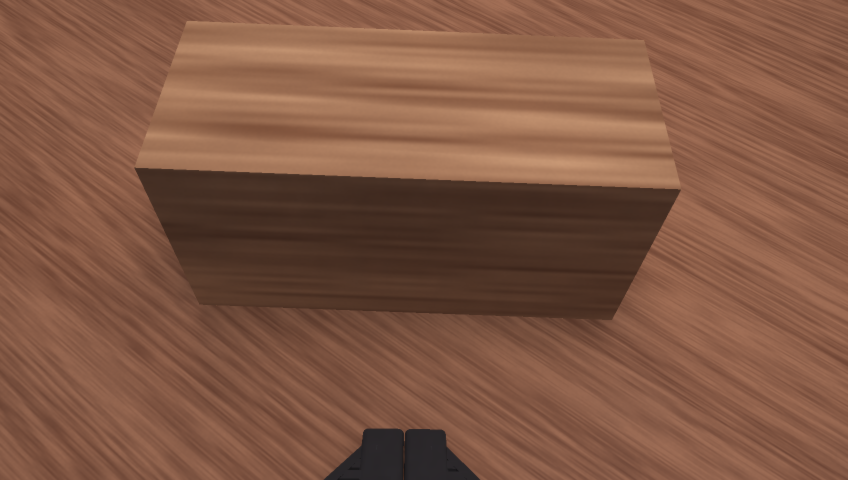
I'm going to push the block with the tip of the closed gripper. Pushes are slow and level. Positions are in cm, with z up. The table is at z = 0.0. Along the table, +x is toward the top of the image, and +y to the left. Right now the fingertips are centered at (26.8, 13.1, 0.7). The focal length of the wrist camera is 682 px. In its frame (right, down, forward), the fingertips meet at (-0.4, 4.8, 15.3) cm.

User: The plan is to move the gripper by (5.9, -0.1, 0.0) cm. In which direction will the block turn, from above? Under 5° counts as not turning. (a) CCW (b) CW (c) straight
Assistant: c

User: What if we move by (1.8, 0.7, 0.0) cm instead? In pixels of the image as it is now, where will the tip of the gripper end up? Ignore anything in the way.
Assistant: (378, 376)
